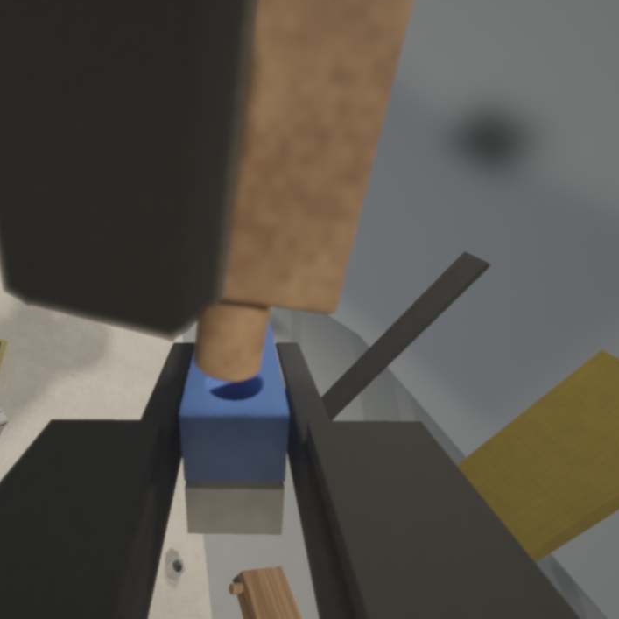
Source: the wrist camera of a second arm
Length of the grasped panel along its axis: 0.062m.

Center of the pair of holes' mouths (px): [235, 326]
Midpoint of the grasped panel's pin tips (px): [234, 300]
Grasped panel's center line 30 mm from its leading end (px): [263, 90]
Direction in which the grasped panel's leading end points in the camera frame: [-0.13, 0.93, 0.35]
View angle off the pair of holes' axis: 65 degrees

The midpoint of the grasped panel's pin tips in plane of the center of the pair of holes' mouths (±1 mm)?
No
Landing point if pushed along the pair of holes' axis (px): [234, 356]
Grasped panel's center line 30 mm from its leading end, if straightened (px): [233, 88]

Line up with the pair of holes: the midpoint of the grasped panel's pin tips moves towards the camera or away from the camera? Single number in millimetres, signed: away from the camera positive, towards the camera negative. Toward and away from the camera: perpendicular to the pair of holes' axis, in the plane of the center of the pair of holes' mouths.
+13

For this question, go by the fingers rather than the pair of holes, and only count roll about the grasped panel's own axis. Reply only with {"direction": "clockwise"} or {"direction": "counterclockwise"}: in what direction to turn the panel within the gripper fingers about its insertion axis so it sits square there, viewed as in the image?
{"direction": "clockwise"}

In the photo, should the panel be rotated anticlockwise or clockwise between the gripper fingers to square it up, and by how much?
It should be rotated 12° clockwise between the fingers.

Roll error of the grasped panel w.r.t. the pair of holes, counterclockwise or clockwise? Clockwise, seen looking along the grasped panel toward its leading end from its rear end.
Clockwise

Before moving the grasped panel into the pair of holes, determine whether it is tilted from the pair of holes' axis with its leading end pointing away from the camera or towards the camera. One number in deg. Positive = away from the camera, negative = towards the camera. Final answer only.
0

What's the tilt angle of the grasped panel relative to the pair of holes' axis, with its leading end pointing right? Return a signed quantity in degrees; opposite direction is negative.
-8

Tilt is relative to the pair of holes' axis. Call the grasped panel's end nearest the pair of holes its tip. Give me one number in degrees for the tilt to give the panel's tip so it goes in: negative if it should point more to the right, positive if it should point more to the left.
-8°
